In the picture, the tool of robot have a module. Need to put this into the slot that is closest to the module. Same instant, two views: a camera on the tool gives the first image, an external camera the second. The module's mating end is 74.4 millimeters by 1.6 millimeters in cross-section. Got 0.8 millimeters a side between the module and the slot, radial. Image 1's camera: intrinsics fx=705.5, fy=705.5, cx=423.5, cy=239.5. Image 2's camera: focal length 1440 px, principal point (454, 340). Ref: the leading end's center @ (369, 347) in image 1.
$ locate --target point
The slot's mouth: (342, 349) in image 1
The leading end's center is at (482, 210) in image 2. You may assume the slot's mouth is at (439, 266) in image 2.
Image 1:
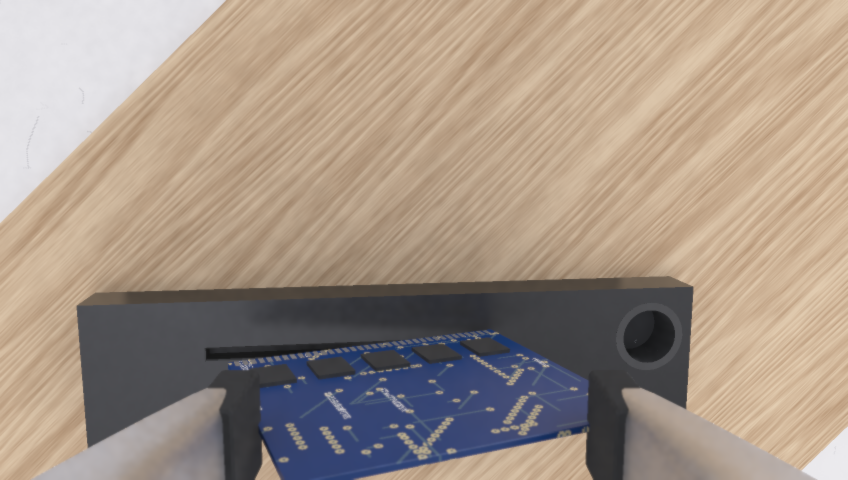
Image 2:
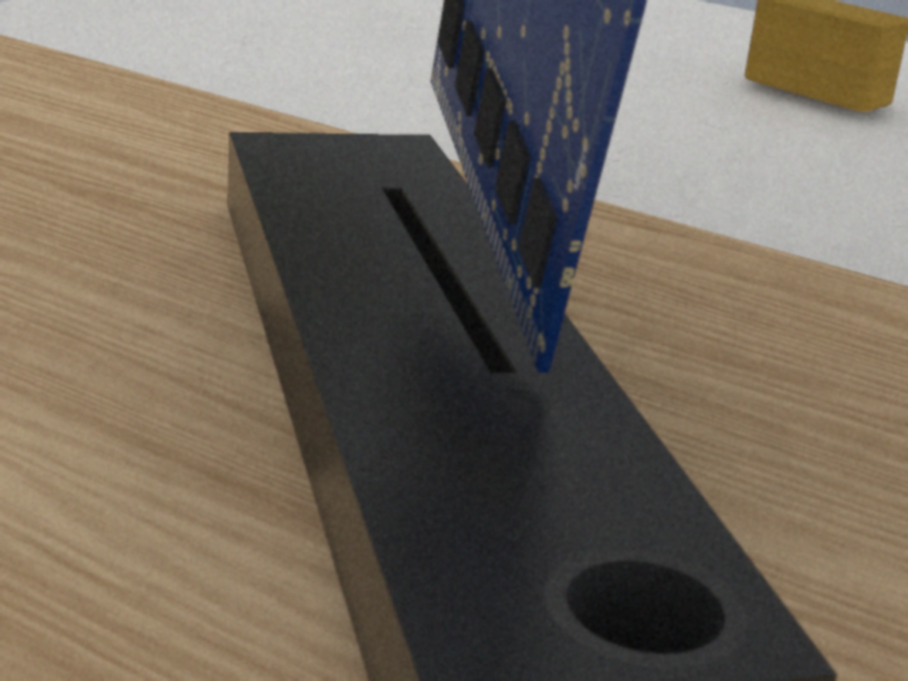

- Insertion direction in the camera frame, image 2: [-0.09, 0.91, 0.42]
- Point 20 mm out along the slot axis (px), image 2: (450, 146)
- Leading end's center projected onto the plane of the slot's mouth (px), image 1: (366, 334)
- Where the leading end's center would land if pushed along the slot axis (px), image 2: (474, 283)
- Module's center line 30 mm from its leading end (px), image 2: (517, 35)
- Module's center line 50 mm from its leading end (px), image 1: (448, 414)
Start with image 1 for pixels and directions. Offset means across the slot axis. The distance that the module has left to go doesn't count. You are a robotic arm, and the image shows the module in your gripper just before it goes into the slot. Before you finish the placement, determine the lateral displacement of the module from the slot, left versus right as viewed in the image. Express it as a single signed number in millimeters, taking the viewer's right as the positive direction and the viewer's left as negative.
+7.4 mm
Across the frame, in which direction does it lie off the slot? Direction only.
right
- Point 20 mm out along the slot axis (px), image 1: (343, 372)
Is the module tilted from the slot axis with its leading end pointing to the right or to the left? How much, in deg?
Left, 16 deg
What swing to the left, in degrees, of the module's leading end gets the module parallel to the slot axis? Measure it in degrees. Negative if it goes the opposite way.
-16
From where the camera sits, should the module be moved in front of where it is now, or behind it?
behind
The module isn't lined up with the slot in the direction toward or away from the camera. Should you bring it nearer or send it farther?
Farther
